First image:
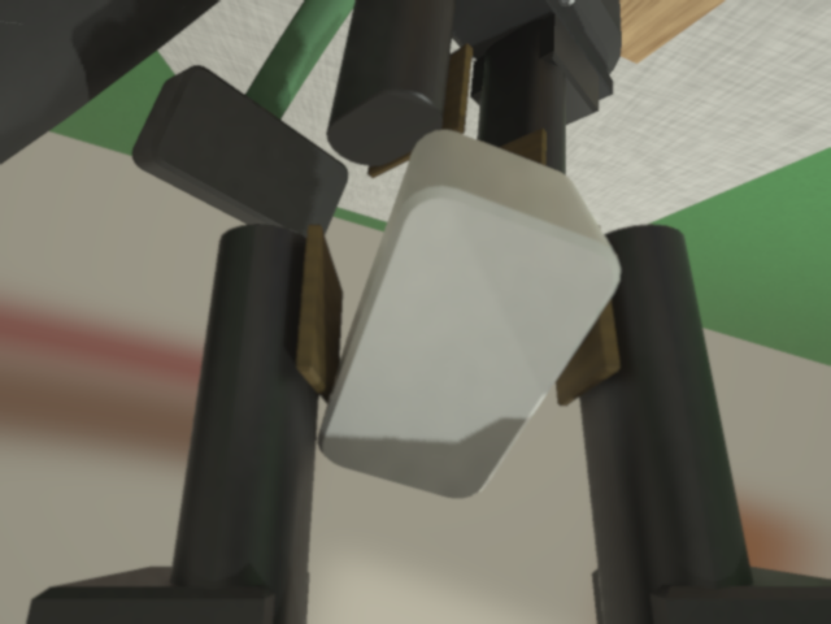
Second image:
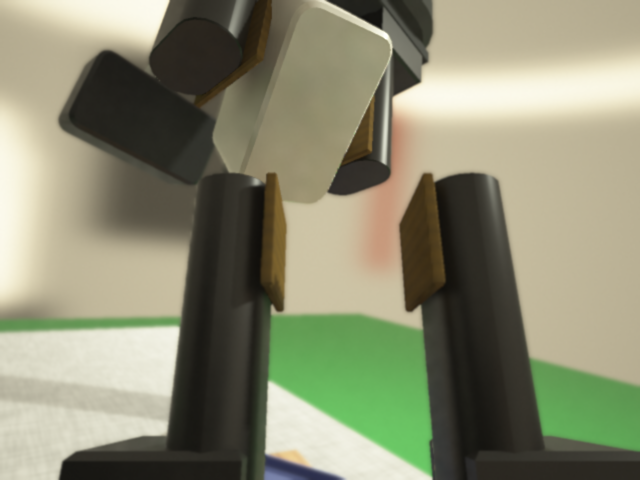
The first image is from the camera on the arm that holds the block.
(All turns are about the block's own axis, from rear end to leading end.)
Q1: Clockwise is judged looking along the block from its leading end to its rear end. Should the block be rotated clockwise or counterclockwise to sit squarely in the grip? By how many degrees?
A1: 20° clockwise
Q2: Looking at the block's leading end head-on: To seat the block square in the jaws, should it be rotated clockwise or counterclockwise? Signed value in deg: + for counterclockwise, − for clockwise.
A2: -20
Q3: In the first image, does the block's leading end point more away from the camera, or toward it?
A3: Away
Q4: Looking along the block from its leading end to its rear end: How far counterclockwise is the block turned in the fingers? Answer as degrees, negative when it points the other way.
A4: 20
